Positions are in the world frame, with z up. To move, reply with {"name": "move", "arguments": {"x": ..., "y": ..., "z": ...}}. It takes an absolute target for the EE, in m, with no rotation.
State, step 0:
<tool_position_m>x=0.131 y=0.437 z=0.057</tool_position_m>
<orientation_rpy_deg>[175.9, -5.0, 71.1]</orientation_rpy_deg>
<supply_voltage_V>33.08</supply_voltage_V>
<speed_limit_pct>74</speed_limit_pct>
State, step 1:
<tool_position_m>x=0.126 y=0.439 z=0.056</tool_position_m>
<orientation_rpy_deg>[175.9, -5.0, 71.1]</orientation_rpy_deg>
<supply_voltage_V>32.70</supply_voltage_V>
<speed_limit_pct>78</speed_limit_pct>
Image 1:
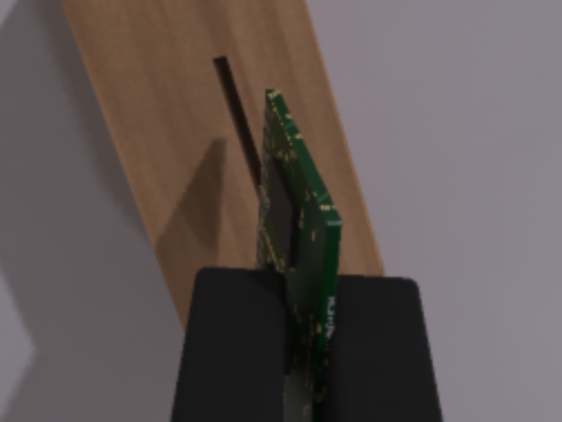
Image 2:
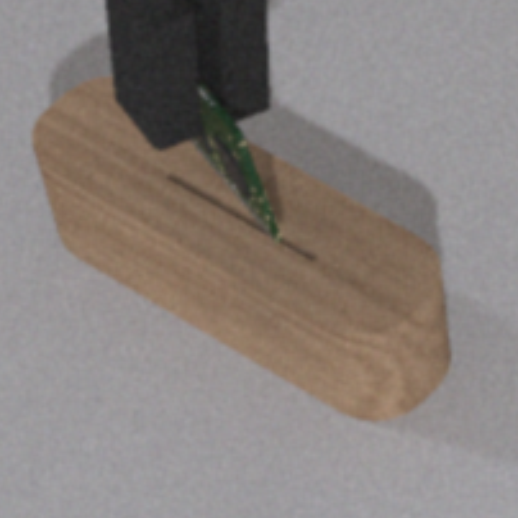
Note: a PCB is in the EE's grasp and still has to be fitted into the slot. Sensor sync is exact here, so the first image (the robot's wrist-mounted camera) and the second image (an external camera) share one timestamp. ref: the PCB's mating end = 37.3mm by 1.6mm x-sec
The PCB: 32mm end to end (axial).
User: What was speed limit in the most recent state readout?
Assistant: 78%
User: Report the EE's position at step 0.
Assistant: x=0.131 y=0.437 z=0.057
